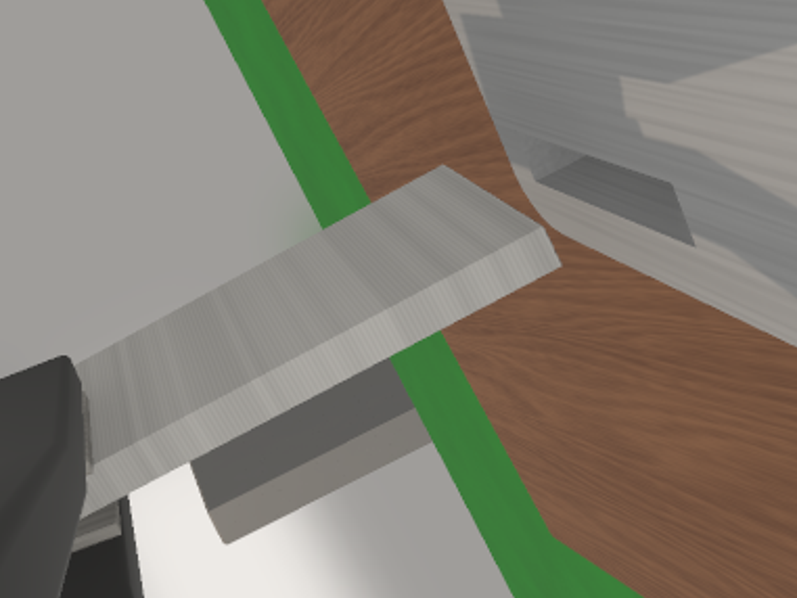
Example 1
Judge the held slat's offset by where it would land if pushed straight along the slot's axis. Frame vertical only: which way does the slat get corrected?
Toward the bottom
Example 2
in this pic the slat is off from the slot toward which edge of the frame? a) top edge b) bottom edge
a
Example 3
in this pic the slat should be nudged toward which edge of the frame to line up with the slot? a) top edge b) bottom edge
b
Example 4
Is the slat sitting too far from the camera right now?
Yes
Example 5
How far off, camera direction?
8 mm too far from the camera.
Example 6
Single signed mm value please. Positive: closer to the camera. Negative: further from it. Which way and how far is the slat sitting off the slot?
-8
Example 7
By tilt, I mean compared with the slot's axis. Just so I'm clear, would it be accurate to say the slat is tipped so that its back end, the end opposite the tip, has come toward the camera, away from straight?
No
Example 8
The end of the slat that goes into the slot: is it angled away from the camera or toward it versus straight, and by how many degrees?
Toward the camera, 5°
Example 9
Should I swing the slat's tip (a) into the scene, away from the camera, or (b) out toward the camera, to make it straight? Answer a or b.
a
